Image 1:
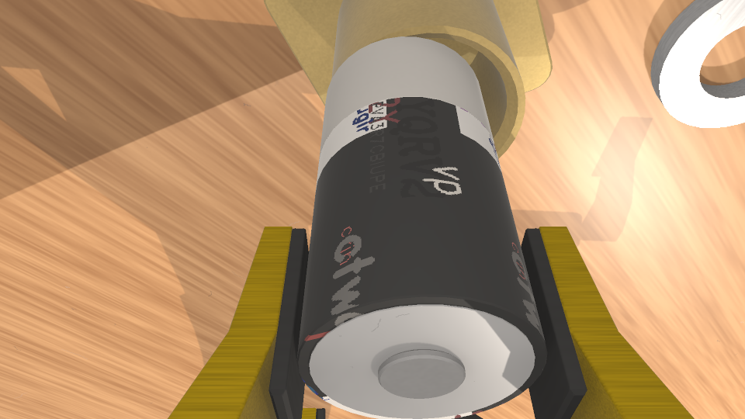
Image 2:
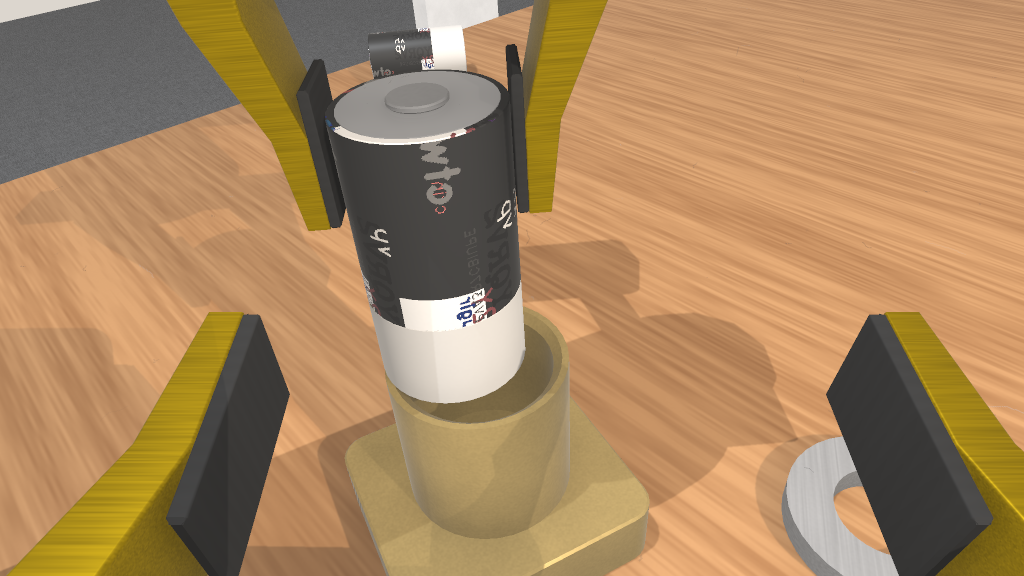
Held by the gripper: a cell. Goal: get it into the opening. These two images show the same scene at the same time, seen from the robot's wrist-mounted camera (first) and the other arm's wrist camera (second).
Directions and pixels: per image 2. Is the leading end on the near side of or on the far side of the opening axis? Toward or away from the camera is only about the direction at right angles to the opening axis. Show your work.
Image 2: leading end at (454, 351), opening at (476, 358)
Image 1: leading end at (403, 107), opening at (426, 117)
Let g be the gap along the axis, d the offset away from image 2's camera, and s the offset to the right in image 2
s ≈ -4.9 mm
In image 2 it looks 2.2 mm out along the axis: 0.73 g + 0.69 d + 0.01 s = 2.2
In image 1 it looks -2.7 mm out along the axis: 0.58 g - 0.81 d + 0.06 s = -2.7
Solving: g = 0.2 mm, d = 3.1 mm
Answer: far side
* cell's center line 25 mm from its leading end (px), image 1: (408, 187)
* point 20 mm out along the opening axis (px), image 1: (433, 179)
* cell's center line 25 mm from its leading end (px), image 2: (441, 264)
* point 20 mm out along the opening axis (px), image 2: (468, 289)
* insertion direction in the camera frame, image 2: [0.06, 0.79, 0.61]
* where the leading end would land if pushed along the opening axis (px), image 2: (454, 352)
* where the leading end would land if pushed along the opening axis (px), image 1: (403, 107)
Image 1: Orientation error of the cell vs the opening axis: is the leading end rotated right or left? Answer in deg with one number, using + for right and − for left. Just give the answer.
0
